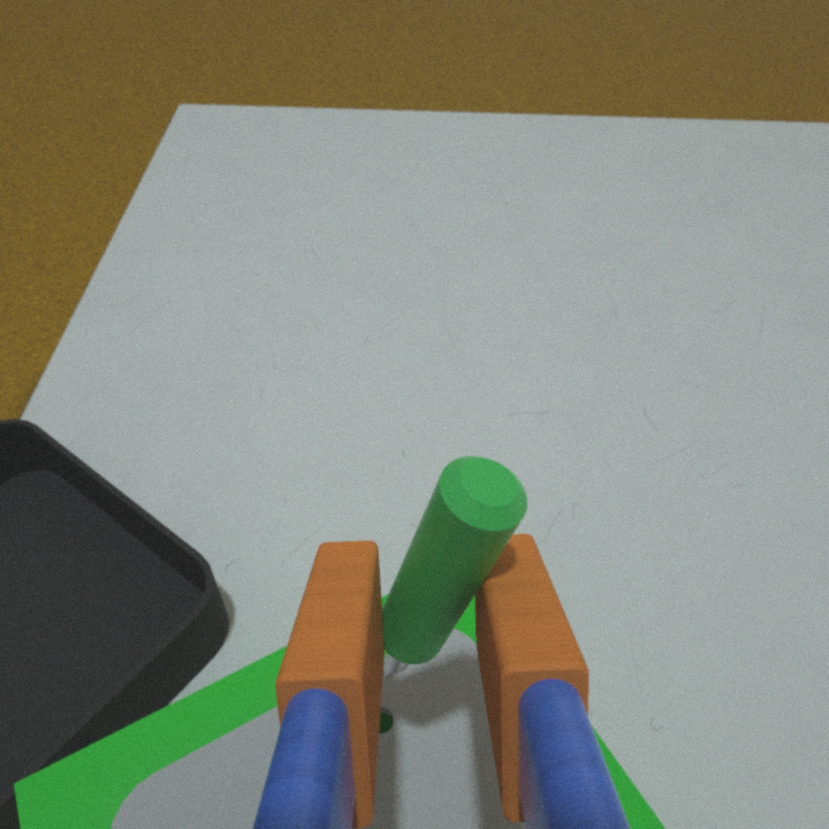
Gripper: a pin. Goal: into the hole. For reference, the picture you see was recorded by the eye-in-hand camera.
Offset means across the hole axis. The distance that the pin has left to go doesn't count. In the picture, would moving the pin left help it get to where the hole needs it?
Yes
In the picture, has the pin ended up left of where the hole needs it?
No
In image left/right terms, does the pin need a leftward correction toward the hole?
Yes
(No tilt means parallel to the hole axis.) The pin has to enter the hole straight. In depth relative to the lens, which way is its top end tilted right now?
Away from the lens
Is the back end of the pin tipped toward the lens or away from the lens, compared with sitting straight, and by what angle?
Away from the lens, 2°
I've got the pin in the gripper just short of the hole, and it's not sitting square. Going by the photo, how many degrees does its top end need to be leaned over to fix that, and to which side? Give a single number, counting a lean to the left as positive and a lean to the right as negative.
11°
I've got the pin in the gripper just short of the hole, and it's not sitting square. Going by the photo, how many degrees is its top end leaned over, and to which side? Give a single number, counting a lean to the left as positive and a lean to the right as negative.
-11°
